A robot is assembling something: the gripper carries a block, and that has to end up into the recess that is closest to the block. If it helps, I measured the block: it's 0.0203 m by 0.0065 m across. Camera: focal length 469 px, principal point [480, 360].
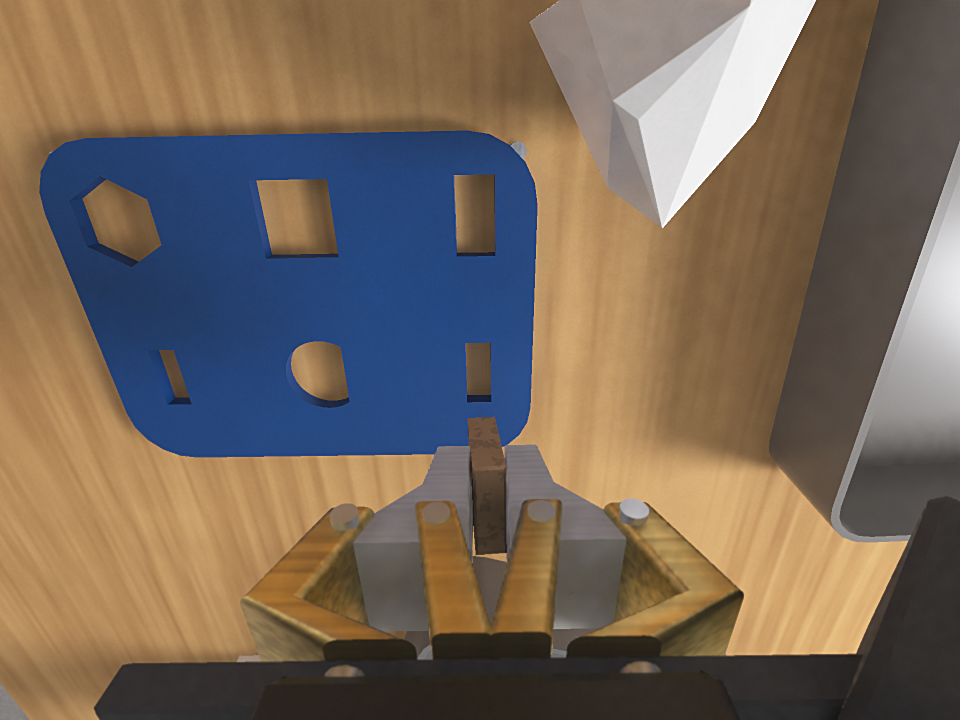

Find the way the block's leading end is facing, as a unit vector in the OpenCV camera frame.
[-0.07, -0.29, 0.95]
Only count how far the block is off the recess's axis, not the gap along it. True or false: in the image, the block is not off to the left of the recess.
True
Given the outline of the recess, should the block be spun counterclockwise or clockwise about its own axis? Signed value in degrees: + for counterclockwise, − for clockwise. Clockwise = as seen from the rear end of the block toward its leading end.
0
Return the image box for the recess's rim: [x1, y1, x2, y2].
[464, 342, 491, 402]
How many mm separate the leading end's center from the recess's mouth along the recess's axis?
44 mm
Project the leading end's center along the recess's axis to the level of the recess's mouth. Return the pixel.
[481, 372]
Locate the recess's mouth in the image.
[478, 373]
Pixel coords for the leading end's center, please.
[482, 454]
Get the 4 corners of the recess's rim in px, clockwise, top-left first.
[464, 343], [490, 342], [491, 401], [466, 402]
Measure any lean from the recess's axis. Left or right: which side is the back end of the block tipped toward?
Right
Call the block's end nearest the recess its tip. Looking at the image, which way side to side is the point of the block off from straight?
Left
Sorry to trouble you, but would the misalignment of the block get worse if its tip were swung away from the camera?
Yes
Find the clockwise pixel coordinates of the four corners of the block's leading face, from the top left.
[469, 419], [492, 417], [493, 487], [472, 488]
